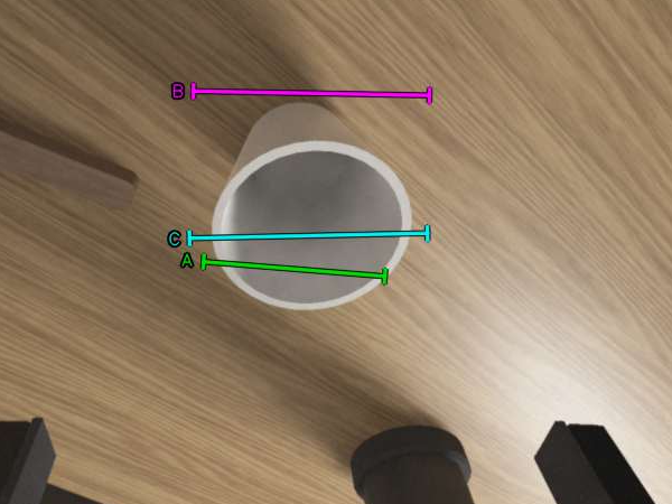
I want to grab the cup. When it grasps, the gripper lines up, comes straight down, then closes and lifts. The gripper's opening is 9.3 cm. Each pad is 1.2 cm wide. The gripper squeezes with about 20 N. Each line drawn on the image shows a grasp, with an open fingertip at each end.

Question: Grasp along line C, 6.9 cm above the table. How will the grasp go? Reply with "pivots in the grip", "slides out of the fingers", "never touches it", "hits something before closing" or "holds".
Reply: holds
